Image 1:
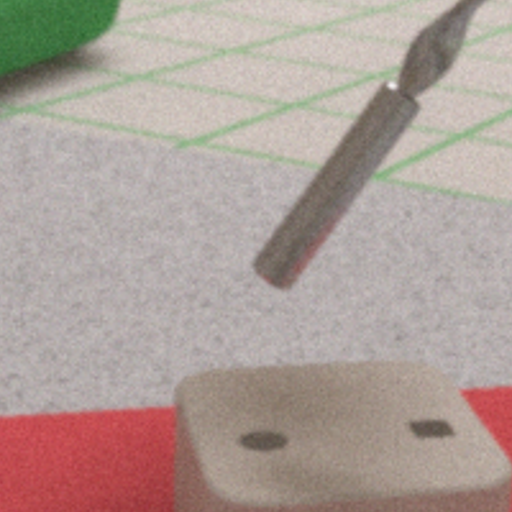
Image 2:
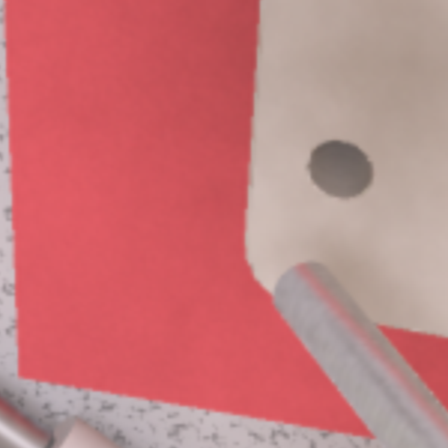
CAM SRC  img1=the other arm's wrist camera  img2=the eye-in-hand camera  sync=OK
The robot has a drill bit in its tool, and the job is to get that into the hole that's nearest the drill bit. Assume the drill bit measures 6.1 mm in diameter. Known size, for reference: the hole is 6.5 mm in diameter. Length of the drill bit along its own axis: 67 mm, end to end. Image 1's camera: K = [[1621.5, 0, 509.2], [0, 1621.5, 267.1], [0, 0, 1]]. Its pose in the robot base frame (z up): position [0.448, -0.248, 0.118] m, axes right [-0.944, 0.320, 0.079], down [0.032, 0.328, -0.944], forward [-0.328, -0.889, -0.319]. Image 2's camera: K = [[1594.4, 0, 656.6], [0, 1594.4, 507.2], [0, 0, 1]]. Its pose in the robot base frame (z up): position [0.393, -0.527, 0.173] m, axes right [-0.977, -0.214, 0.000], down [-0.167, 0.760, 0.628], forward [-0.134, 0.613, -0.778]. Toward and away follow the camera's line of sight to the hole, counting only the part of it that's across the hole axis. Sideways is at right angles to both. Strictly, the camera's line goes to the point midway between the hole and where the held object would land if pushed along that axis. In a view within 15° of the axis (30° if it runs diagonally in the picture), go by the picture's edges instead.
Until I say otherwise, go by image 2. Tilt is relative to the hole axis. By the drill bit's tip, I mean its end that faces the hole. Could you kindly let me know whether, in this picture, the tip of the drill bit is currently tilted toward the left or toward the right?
The tip is tilted toward the left.
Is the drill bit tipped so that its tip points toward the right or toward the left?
Its tip points toward the left.
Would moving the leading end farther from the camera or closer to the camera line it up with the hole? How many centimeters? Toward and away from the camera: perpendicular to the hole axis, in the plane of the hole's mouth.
0.0 cm
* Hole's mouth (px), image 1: [263, 439]
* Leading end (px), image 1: [268, 279]
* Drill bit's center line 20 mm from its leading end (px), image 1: [358, 155]
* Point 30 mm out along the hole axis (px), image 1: [270, 228]
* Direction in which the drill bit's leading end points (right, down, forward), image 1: [-0.59, 0.80, 0.07]
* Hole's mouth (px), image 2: [339, 170]
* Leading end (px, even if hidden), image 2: [300, 286]
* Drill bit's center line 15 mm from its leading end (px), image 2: [374, 378]
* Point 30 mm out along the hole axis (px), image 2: [287, 328]
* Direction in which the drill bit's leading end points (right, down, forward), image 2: [-0.55, -0.61, 0.57]
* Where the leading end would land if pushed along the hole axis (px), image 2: [339, 170]
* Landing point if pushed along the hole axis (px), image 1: [263, 439]
